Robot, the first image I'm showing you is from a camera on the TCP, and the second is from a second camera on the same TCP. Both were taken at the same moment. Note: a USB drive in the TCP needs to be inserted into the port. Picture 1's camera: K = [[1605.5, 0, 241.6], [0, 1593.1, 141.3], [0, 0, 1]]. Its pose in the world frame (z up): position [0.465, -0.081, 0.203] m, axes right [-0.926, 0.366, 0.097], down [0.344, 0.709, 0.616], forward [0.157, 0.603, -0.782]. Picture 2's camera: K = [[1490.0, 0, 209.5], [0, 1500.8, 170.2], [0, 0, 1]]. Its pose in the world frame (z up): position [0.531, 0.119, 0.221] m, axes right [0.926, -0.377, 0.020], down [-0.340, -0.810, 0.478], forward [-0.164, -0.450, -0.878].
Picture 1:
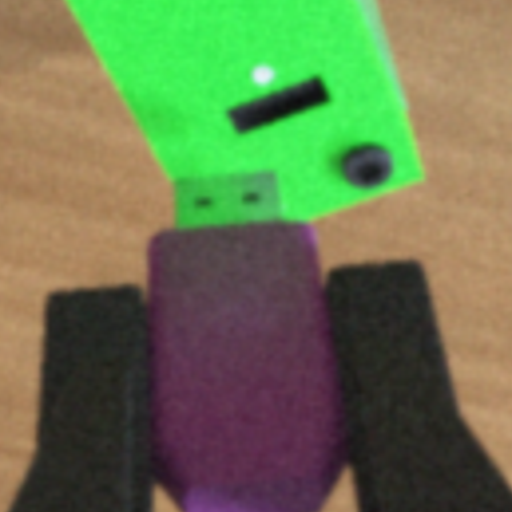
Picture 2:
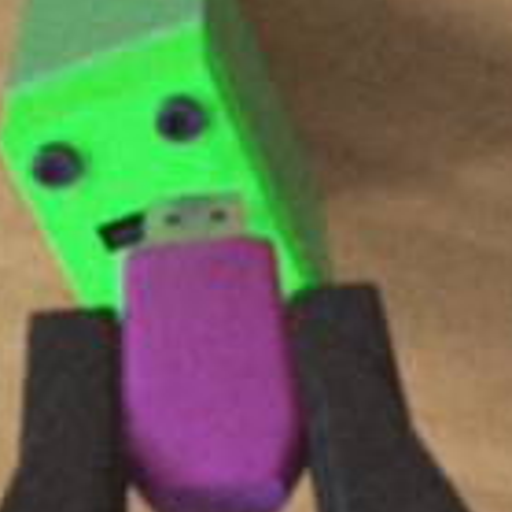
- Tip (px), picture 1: (226, 187)
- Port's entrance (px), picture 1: (278, 105)
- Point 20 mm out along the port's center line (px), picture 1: (300, 217)
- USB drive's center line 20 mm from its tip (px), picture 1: (236, 296)
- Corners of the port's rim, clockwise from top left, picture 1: (222, 109), (320, 72), (334, 102), (237, 138)
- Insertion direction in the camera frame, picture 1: [-0.10, -0.62, 0.78]
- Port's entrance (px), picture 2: (143, 225)
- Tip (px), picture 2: (194, 206)
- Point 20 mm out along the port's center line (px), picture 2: (139, 312)
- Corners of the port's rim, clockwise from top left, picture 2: (92, 226), (179, 194), (193, 223), (107, 255)
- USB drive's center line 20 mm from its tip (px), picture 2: (203, 308)
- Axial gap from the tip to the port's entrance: 6.6 mm
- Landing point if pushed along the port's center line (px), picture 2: (194, 180)
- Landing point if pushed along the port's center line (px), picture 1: (221, 152)

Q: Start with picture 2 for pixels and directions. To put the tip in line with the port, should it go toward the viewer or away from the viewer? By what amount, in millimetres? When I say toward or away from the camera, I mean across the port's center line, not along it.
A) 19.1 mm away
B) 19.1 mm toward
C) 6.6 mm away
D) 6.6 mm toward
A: C

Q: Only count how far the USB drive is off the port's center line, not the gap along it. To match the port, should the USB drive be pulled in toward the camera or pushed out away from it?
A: Pushed out

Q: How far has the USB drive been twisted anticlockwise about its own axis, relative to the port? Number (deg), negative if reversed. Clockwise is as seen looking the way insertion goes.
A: -18

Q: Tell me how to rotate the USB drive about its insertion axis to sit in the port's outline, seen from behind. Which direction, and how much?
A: Counterclockwise, 18 degrees

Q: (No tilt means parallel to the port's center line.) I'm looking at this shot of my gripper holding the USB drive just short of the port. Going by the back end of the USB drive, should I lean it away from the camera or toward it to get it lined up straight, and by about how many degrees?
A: Toward the camera, 5°

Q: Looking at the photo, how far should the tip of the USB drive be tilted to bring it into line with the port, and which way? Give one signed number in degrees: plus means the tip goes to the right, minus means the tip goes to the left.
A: 2°

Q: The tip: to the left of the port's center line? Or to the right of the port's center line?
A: Right

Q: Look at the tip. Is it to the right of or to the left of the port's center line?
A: Right

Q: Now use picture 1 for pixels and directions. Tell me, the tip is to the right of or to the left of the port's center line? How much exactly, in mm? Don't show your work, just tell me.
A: 7.5 mm left

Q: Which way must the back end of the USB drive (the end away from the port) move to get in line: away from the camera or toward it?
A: Away from the camera

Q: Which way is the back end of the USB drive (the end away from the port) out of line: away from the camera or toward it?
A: Toward it
